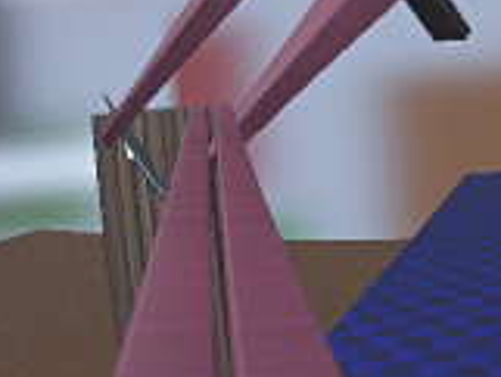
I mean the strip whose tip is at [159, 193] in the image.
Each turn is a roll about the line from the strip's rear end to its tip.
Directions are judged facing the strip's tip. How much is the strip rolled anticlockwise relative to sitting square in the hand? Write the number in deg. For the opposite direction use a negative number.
-10
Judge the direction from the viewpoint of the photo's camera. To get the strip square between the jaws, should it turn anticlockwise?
yes
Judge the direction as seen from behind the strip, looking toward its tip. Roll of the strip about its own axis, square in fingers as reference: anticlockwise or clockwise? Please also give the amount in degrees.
10° anticlockwise
